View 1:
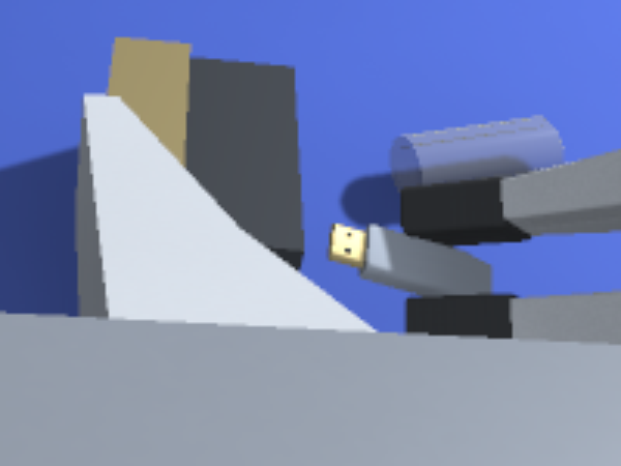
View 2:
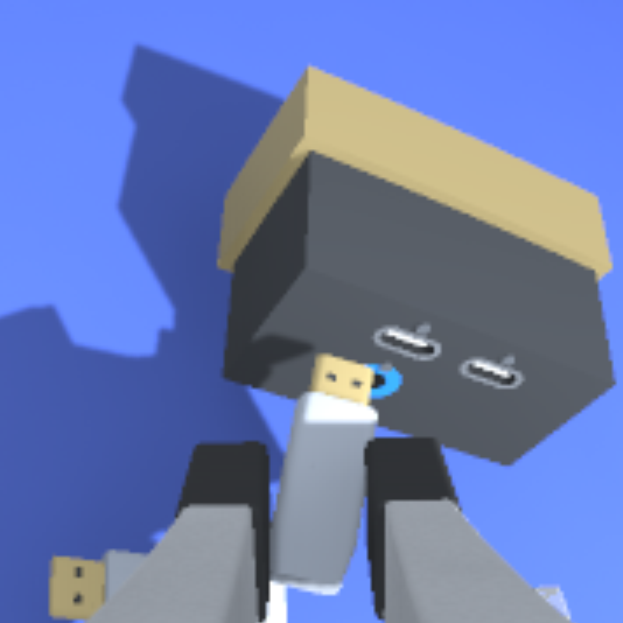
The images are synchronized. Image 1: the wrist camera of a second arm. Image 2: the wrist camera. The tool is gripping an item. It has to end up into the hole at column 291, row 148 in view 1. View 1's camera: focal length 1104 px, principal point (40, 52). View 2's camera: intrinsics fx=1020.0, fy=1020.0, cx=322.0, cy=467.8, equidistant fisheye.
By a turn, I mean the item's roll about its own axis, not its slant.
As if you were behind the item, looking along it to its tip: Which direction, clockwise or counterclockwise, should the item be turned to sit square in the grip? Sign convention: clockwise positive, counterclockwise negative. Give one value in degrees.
-15

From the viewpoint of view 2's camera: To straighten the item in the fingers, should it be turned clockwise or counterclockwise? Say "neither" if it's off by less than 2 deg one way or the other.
Counterclockwise
